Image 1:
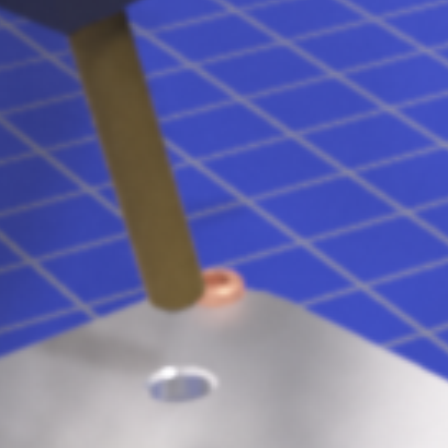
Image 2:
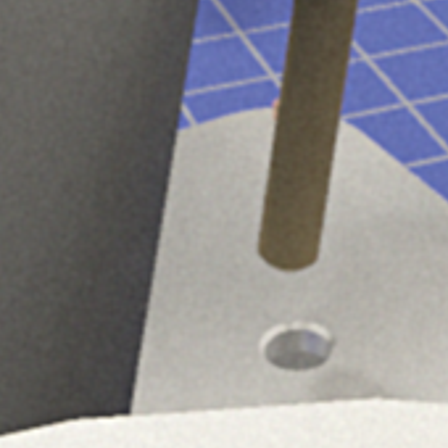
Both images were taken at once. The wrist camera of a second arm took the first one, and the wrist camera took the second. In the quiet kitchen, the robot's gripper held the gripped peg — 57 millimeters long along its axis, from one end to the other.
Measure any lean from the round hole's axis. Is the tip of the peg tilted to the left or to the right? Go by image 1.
The tip is tilted to the right.

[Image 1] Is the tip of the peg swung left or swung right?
It's swung right.

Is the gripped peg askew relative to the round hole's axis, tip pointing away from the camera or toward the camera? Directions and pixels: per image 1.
away

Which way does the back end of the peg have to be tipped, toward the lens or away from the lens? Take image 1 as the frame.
Away from the lens
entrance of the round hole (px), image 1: (180, 384)
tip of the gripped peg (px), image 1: (179, 300)
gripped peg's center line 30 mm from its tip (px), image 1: (107, 59)
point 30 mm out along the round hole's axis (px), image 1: (148, 140)
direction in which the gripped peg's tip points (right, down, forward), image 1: [0.13, 0.74, 0.66]
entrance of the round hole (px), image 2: (297, 345)
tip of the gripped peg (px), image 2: (286, 260)
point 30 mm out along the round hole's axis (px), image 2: (295, 99)
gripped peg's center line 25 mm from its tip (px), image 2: (319, 44)
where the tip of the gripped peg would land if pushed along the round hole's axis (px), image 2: (287, 344)
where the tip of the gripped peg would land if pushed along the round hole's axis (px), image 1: (190, 384)

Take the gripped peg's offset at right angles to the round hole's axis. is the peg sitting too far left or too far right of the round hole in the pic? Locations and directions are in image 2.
too far left

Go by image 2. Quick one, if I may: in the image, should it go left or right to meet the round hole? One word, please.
right
